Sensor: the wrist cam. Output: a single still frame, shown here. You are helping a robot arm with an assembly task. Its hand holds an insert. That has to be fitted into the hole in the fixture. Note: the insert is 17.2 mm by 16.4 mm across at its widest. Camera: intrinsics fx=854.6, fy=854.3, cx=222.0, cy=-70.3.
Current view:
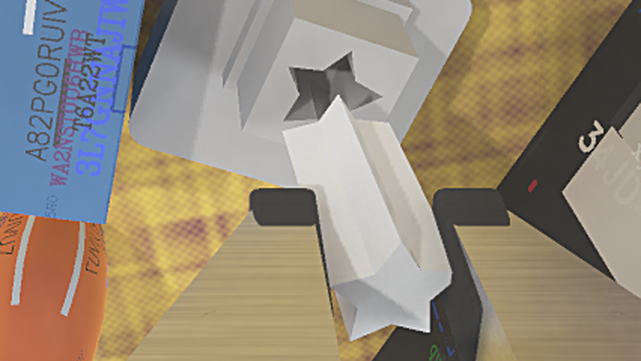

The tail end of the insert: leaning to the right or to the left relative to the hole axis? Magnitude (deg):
4° right
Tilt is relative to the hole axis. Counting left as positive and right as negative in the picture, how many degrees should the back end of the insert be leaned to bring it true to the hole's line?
4°
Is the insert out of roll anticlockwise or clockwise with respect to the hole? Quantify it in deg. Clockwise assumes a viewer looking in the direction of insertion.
21° anticlockwise
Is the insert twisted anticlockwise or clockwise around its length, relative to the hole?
Anticlockwise
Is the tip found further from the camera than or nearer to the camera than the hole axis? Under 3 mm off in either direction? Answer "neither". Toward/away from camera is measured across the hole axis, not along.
neither
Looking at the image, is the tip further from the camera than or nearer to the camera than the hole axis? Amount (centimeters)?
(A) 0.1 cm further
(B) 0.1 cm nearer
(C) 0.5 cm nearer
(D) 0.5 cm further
A
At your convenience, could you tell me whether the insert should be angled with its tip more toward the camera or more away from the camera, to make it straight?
Away
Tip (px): (335, 141)
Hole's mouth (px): (329, 95)
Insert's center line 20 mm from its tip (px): (370, 233)
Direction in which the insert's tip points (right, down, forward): [-0.13, -0.41, 0.90]
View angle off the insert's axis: 41°
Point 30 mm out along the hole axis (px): (362, 218)
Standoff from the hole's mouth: 1.1 cm
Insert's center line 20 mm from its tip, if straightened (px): (358, 230)
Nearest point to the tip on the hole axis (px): (339, 132)
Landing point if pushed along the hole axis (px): (325, 103)
